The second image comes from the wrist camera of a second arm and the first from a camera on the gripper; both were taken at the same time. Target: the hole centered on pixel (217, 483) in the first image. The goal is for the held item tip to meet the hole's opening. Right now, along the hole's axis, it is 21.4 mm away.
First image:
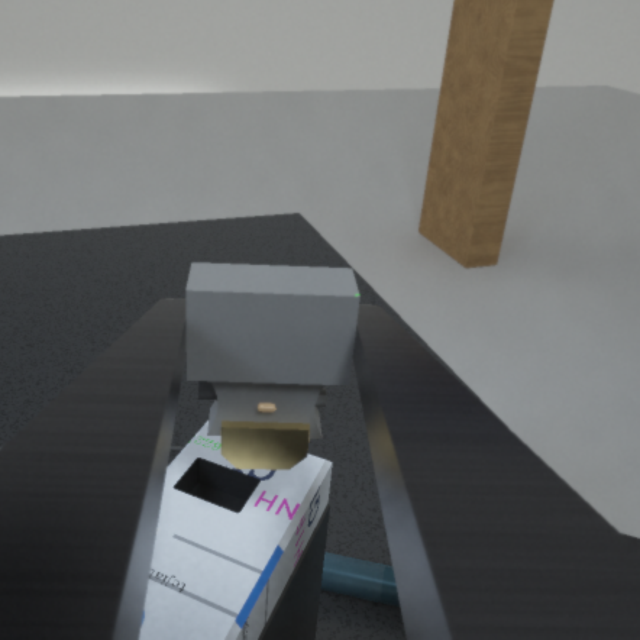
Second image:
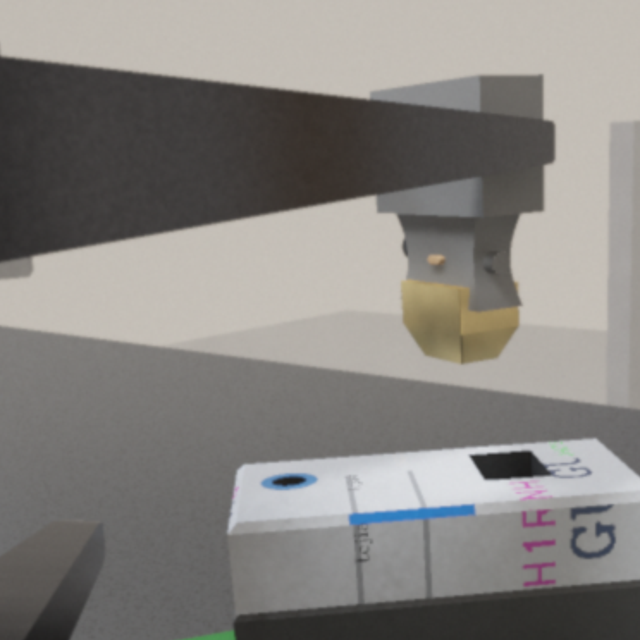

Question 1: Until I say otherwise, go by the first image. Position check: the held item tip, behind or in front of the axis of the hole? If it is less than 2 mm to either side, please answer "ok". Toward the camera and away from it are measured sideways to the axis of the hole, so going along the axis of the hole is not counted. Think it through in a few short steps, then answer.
The first image: lower end at (262, 457), hole at (217, 483)
The second image: lower end at (460, 356), hole at (508, 464)
Let g be the gap along the axis, d the offset away from the first image's camera, and s the offset to the right in the first image
s ≈ 9.0 mm
In the first image it looks 4.7 mm out along the axis: 0.72 g + 0.69 d - 0.03 s = 4.7
In the second image it looks -6.7 mm across the axis (right is positive): 0.8 d + 0.6 s = -6.7
Solving: g = 21.4 mm, d = -15.1 mm
Answer: In front
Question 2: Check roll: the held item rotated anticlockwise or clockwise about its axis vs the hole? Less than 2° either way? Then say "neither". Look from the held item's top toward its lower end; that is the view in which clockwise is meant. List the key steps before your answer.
Across its lower end, its midline runs from (236, 456) to (288, 457)
Matched to the hole, that would run from (239, 448) to (286, 465)
So it's rolled about 25° anticlockwise
Answer: Anticlockwise
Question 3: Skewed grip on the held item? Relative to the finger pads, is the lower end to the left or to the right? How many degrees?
0°
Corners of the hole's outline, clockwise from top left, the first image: (197, 456), (261, 479), (239, 514), (171, 488)
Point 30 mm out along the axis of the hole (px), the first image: (218, 370)
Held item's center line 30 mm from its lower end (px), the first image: (270, 317)
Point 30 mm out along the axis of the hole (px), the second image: (505, 282)
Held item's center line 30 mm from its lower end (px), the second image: (453, 140)
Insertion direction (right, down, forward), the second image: [0.04, 0.95, 0.30]
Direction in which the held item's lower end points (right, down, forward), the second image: [0.05, 0.95, 0.31]
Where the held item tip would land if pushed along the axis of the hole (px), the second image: (465, 496)
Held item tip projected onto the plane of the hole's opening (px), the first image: (258, 539)
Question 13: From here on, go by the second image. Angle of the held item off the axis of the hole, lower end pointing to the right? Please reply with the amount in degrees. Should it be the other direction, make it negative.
0
